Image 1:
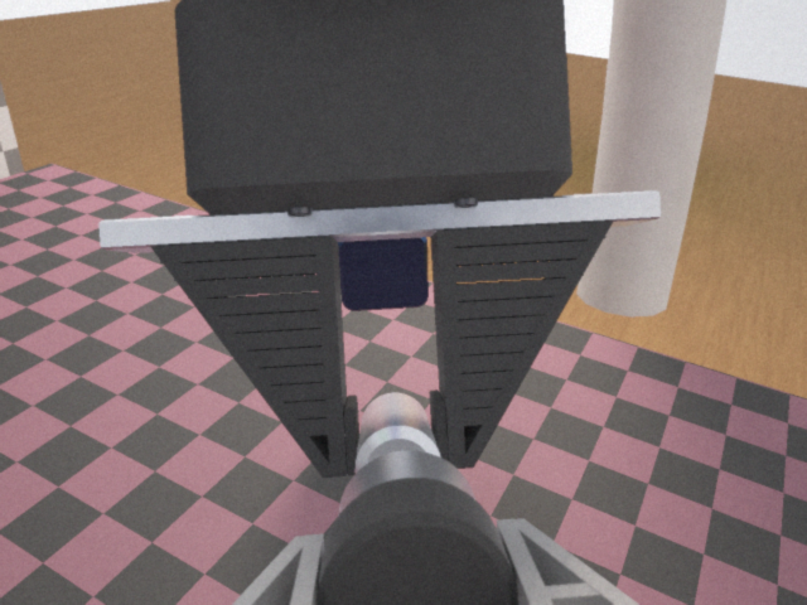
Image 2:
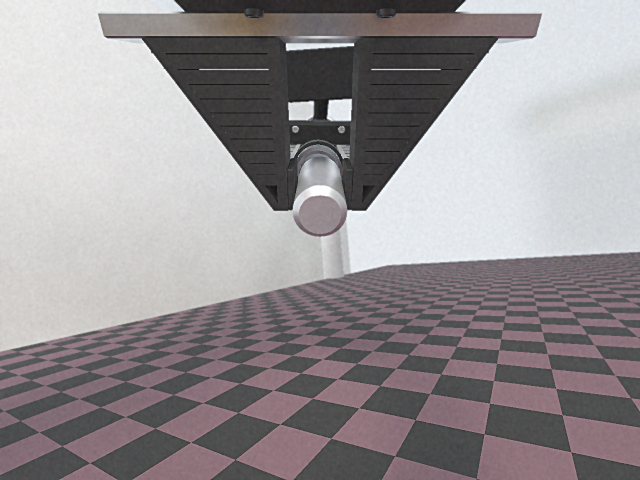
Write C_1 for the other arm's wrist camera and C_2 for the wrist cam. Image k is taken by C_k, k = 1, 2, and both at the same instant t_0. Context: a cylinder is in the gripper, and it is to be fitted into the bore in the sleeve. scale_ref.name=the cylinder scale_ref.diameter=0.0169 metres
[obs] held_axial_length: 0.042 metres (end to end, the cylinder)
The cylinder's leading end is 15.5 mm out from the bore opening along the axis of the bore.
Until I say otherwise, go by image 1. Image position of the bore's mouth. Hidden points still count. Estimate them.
(408, 516)

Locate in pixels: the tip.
(399, 471)

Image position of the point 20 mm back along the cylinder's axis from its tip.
(396, 445)

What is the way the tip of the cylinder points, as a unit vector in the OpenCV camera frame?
[0.03, 0.03, -1.00]

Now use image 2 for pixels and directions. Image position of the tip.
(319, 175)

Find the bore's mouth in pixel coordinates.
(317, 173)

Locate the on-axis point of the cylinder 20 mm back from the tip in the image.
(319, 191)

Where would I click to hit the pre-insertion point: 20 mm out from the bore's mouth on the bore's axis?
(317, 181)

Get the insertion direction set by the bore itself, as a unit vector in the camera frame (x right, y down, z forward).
[0.00, -0.37, 0.93]

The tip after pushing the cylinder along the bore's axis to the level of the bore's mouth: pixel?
(319, 169)

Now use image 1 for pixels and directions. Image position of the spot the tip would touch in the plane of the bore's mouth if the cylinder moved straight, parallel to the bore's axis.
(402, 508)

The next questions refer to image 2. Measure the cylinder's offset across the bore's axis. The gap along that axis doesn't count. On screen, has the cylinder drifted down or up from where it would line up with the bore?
Up

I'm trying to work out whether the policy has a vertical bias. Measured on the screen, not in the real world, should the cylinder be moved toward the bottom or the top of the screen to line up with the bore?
Bottom

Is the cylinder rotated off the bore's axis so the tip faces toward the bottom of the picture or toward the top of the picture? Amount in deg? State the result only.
6° up

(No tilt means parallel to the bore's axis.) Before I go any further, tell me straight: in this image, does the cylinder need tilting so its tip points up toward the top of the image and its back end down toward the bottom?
No

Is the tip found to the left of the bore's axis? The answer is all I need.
no

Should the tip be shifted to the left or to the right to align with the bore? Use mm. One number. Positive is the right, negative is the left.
-0.9
